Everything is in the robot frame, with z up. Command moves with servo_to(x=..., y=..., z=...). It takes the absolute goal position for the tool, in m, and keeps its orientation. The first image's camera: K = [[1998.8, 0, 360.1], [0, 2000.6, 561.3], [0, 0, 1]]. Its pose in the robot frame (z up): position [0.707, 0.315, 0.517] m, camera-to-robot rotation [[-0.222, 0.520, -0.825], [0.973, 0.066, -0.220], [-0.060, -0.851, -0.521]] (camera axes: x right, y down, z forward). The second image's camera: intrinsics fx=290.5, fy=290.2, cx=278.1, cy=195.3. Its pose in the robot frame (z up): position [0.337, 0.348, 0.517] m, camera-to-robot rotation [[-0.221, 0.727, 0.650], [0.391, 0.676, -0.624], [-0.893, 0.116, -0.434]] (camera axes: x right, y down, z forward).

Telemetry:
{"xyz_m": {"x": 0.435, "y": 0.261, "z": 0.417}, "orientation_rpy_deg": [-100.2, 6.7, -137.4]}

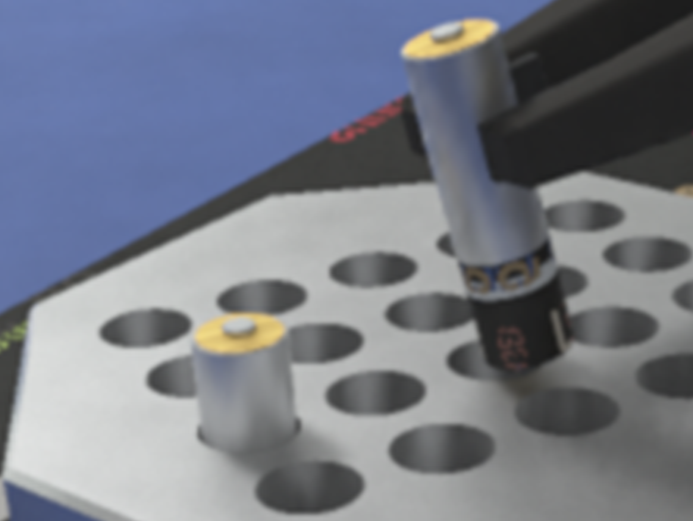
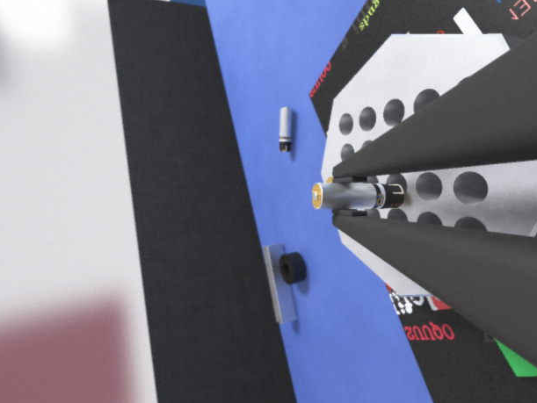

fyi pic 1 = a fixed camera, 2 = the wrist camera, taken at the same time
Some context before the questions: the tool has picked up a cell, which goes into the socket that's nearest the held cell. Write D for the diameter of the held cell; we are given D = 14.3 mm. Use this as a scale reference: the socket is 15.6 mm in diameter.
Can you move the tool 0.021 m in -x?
servo_to(x=0.414, y=0.261, z=0.417)
